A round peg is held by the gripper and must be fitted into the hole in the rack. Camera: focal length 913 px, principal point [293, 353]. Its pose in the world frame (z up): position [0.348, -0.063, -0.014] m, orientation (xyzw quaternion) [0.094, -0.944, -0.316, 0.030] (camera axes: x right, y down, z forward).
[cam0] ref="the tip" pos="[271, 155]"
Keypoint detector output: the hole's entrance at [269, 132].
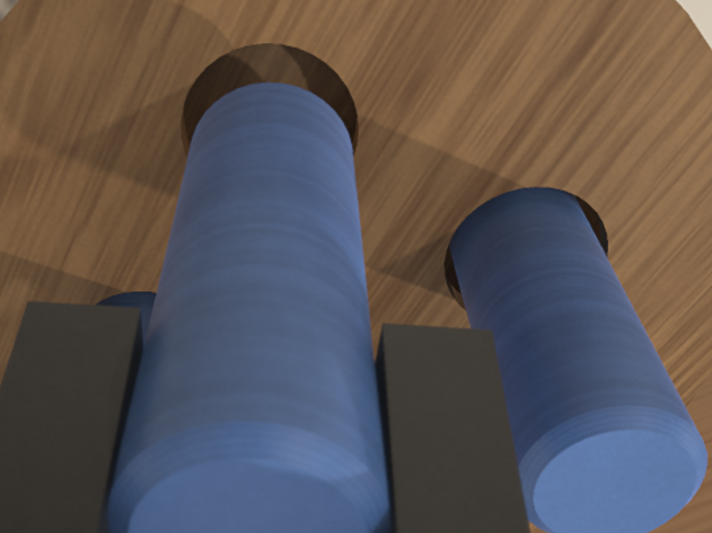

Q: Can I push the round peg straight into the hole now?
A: Yes. It's lined up and straight, so slide it straight in.
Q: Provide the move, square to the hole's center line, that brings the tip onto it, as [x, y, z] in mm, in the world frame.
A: [0.4, 0.7, 0.0]
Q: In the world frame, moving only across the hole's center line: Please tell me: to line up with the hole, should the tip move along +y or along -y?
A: +y
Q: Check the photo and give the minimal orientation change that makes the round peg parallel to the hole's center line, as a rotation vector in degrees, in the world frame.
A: [0, 0, 0]
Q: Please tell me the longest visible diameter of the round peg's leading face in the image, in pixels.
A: 134 px
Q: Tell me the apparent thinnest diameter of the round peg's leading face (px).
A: 123 px
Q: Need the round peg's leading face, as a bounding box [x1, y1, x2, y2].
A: [205, 91, 338, 214]
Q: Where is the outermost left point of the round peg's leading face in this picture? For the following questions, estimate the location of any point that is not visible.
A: [205, 151]
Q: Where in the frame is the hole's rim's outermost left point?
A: [180, 126]
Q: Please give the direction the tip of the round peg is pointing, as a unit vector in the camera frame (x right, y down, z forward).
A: [0.01, -0.60, 0.80]
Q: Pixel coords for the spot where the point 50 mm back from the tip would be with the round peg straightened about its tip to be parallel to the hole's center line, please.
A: [261, 364]
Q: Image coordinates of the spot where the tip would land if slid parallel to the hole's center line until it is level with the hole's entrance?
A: [273, 128]
